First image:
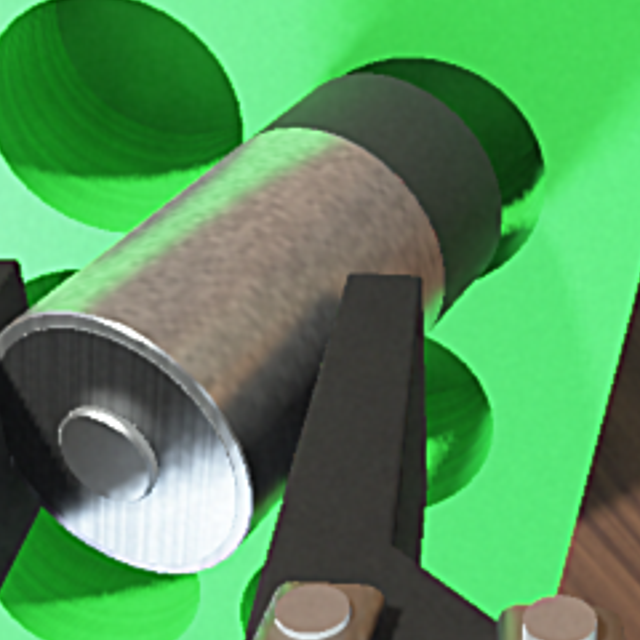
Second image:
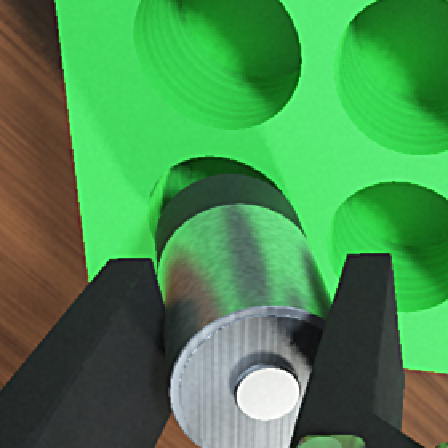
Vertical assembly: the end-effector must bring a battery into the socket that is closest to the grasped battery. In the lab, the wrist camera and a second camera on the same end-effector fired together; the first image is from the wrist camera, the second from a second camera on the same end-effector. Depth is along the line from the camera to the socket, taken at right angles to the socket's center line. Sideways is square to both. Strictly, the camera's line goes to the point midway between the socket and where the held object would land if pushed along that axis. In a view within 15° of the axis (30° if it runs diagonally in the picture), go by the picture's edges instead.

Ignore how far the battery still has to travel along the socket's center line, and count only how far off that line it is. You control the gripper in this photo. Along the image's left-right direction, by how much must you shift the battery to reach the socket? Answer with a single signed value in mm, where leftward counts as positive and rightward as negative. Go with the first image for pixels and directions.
-2.5 mm
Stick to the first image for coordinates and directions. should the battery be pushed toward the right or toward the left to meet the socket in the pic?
toward the right
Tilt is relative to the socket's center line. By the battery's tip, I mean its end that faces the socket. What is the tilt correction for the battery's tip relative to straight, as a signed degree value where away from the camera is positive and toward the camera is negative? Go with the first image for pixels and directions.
+7°
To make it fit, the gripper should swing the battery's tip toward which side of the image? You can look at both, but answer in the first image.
Left
